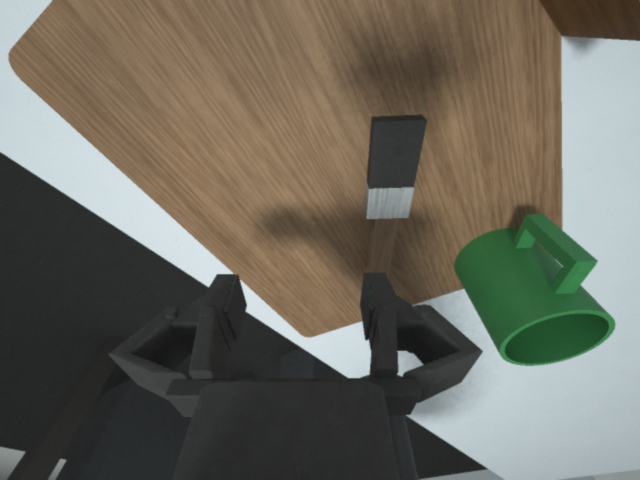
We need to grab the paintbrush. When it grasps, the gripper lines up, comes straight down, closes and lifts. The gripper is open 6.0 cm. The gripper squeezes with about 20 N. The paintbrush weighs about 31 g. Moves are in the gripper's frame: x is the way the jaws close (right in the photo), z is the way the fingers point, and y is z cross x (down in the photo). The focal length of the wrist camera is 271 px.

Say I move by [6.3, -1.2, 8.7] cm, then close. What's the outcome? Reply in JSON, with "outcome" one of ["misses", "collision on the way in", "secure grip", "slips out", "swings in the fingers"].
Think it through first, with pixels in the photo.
Open fingertips: [352, 186] and [435, 185]
Their height above the table: 0.8 cm
Way in: clear.
The fingers overlap it by 0.5 cm from their tips.
Width at the pads: 3.1 cm
Once gripped, the pads press on it head-on.
Weight: about 31 g
Center of mass: [386, 210], 2.2 cm horizontally from the middle of where it's gripped
The pads can hold that.
Answer: {"outcome": "secure grip"}

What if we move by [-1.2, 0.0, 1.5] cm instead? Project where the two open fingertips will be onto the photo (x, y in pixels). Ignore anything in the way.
[228, 270] and [337, 268]

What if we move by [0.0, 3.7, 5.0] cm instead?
[267, 271] and [349, 270]

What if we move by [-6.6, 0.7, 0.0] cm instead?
[120, 300] and [235, 298]

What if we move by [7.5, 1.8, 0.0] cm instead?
[385, 310] and [495, 309]

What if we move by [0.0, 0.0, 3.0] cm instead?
[254, 251] and [355, 250]

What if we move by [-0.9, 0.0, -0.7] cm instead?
[222, 300] and [345, 299]

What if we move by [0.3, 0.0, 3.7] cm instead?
[261, 243] and [359, 242]
